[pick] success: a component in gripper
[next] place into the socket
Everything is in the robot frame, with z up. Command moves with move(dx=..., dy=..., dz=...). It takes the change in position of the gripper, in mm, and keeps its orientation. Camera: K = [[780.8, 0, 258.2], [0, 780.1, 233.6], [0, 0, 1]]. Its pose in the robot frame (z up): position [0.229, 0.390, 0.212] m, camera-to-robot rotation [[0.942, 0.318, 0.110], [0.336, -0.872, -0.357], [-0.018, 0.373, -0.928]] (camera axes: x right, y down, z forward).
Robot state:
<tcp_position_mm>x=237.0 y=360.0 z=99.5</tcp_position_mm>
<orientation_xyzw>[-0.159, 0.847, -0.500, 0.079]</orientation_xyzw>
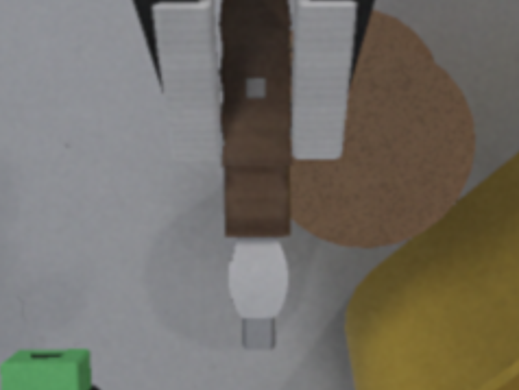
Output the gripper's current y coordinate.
360.0
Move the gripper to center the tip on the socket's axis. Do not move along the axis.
move(dx=-30.2, dy=-11.1, dz=0.9)
